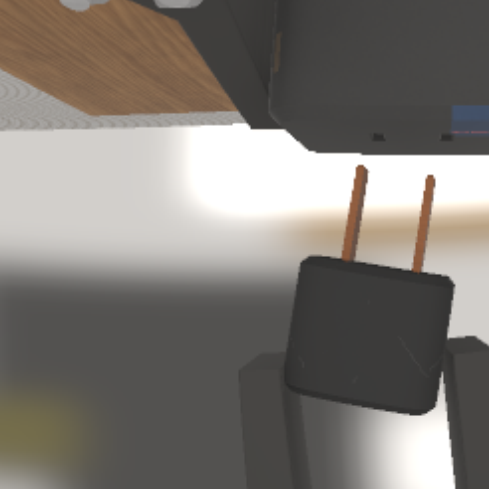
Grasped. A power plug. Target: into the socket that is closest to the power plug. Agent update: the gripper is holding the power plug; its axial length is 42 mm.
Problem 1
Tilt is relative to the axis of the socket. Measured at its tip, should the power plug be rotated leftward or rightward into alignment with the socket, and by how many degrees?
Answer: Leftward, 8°

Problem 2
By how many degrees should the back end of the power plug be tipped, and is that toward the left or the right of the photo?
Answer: 8°, toward the right.

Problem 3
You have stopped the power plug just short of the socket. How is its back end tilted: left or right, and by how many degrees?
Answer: Left, 8°

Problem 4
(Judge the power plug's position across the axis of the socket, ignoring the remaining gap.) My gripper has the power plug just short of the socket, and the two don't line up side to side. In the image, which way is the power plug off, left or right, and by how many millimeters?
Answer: Left, 2.7 mm

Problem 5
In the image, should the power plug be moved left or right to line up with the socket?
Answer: Right
